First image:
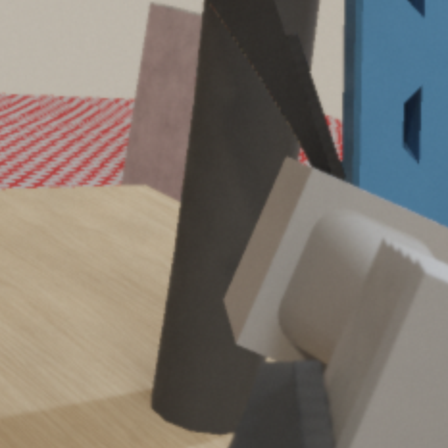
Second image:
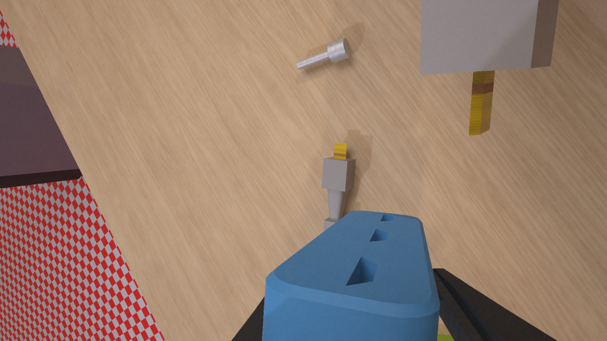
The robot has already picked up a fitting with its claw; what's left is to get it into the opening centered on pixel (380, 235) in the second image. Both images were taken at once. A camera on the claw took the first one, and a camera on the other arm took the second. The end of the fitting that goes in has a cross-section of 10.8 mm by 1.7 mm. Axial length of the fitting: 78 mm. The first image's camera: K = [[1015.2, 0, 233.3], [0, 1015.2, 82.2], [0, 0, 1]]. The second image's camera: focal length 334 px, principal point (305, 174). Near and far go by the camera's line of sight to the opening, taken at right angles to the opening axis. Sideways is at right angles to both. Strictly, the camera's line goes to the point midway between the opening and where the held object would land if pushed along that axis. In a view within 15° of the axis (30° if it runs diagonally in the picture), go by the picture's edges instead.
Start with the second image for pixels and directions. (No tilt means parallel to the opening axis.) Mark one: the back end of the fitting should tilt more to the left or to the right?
right
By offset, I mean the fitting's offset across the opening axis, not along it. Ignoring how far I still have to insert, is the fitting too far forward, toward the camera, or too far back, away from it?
It's too far back.
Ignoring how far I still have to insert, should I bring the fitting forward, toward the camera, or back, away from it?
I should bring it forward.
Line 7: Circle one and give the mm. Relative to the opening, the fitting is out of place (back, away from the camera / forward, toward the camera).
Back, away from the camera, 11.9 mm
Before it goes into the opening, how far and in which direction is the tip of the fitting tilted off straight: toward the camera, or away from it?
15° away from the camera
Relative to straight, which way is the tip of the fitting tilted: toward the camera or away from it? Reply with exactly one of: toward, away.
away
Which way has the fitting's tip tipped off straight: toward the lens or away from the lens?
Away from the lens, by 15°.
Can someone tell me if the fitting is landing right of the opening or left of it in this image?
It's landing right of it.
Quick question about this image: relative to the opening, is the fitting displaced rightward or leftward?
It's displaced rightward.
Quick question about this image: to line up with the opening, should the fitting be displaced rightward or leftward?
It should be displaced leftward.
